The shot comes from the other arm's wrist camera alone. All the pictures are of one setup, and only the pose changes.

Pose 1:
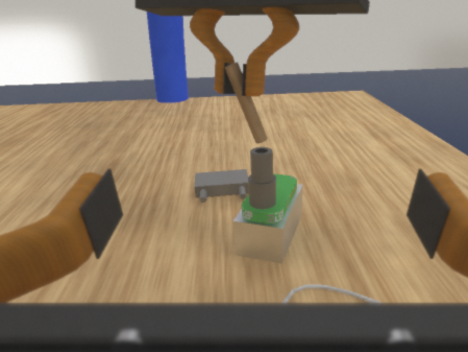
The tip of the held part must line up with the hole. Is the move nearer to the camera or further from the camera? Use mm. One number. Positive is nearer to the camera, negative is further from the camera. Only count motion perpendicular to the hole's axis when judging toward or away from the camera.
1.3
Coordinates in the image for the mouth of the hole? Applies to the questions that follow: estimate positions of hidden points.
[261, 150]
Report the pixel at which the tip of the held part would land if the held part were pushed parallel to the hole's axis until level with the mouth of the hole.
[261, 149]
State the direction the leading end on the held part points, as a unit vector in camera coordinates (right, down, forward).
[0.35, 0.82, 0.46]

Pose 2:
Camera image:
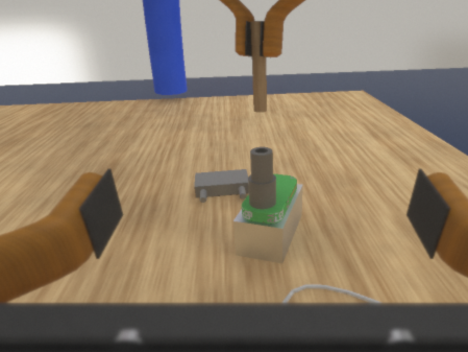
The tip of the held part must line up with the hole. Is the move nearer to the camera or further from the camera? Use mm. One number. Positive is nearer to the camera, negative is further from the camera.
0.0
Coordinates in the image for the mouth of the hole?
[261, 150]
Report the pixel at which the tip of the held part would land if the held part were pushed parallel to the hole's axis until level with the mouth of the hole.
[261, 150]
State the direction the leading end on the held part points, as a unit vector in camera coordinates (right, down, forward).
[0.02, 0.89, 0.45]

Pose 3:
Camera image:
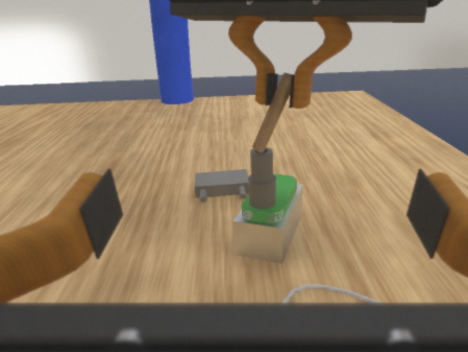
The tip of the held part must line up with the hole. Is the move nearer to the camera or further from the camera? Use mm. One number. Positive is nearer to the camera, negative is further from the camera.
-3.9
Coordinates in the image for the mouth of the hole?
[261, 150]
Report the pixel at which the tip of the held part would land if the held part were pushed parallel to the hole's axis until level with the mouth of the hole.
[258, 153]
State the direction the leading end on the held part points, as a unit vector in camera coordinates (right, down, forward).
[-0.36, 0.74, 0.56]

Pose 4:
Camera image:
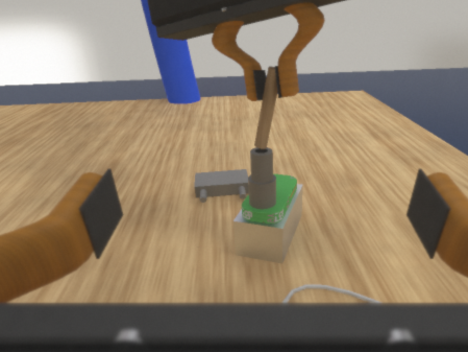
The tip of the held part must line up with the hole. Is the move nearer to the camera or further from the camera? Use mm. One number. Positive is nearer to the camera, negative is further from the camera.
2.5
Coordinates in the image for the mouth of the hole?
[261, 150]
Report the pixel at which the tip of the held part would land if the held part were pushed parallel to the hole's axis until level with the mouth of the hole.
[260, 149]
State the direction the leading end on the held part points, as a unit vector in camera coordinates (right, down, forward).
[-0.18, 0.85, 0.49]

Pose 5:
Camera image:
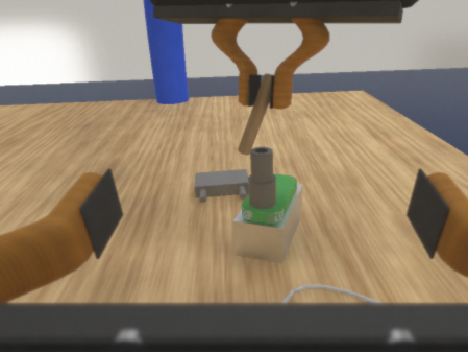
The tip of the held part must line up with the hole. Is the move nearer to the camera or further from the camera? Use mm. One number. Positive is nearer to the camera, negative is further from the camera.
-4.4
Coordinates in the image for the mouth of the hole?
[261, 150]
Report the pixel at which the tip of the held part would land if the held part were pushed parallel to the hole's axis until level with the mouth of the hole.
[243, 153]
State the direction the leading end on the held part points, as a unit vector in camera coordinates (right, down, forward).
[-0.34, 0.80, 0.49]

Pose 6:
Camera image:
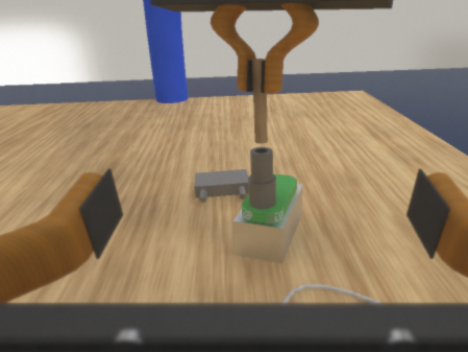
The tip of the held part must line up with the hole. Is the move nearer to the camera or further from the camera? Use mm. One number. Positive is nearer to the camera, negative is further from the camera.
0.0
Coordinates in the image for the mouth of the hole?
[261, 150]
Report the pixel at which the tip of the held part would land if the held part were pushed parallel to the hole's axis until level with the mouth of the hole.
[261, 150]
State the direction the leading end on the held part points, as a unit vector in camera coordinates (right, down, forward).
[0.02, 0.89, 0.45]

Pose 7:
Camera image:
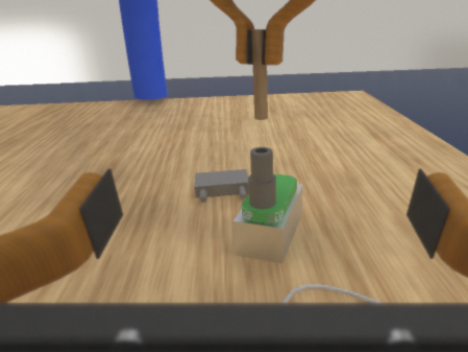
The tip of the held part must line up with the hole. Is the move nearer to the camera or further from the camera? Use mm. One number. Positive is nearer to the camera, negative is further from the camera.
-2.2
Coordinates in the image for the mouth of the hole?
[261, 150]
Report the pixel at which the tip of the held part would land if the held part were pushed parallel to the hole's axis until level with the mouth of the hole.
[262, 152]
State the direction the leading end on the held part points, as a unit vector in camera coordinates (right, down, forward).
[0.02, 0.89, 0.45]

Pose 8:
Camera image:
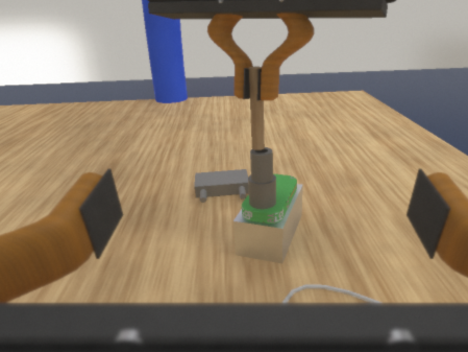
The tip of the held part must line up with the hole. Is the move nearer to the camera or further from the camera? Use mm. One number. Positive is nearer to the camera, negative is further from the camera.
0.7
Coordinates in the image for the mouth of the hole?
[261, 150]
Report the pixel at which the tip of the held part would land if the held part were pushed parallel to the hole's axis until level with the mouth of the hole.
[258, 150]
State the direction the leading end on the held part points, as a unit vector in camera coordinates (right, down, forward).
[0.02, 0.89, 0.45]
